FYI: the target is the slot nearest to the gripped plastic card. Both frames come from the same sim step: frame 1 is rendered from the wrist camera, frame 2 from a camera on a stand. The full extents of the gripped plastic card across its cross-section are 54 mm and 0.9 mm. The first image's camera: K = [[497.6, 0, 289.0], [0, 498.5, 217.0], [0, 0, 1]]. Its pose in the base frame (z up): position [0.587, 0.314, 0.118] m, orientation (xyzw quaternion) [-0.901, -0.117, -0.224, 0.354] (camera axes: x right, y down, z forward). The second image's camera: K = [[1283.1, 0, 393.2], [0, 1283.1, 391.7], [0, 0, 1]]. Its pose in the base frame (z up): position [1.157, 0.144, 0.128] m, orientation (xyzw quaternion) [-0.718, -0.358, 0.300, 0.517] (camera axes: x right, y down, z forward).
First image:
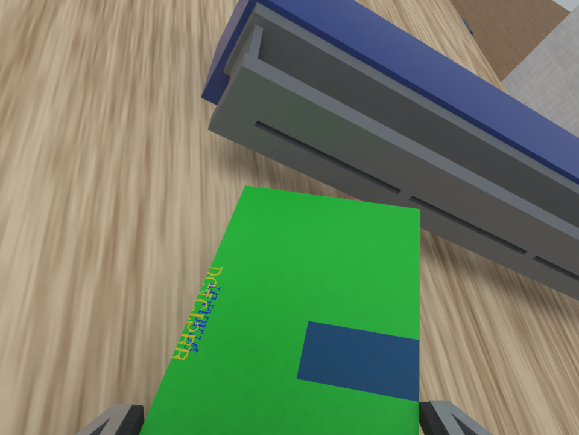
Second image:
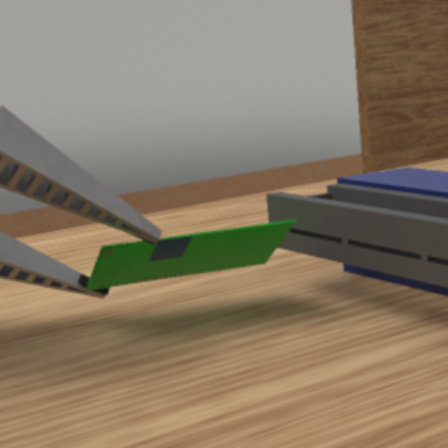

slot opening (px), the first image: (331, 159)
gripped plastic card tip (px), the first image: (330, 197)
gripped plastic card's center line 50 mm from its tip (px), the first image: (301, 332)
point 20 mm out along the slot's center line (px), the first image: (331, 202)
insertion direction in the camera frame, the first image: [0.05, -0.72, 0.69]
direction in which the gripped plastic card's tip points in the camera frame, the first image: [0.20, -0.66, 0.73]
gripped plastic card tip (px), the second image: (280, 242)
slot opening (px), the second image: (310, 234)
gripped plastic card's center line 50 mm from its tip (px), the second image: (174, 257)
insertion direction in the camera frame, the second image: [0.82, -0.21, 0.53]
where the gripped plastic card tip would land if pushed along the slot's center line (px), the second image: (311, 237)
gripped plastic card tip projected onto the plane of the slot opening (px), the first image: (330, 162)
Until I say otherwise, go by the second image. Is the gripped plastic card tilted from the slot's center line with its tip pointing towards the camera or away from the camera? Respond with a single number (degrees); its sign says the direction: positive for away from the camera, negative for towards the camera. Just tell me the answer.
-9
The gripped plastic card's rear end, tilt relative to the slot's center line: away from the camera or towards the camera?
away
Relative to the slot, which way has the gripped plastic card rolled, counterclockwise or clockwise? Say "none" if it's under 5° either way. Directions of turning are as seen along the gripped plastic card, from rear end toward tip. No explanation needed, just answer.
counterclockwise
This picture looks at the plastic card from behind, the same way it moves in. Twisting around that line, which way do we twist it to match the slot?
Clockwise.
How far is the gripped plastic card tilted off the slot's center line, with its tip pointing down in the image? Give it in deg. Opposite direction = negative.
1
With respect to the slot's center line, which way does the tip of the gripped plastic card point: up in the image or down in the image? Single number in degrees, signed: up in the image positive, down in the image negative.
-1
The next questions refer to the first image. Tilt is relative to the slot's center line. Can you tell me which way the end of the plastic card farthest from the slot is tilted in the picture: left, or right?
Left
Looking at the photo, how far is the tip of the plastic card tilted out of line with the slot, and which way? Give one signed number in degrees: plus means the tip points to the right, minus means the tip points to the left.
8°
